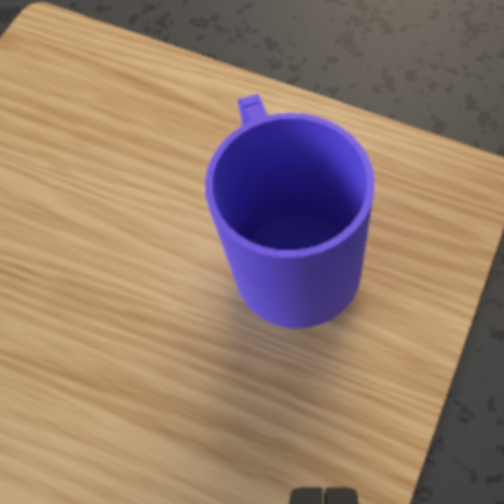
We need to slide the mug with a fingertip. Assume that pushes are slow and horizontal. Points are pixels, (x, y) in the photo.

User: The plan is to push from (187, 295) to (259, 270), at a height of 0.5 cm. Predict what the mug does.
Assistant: It slides along with almost no turn.
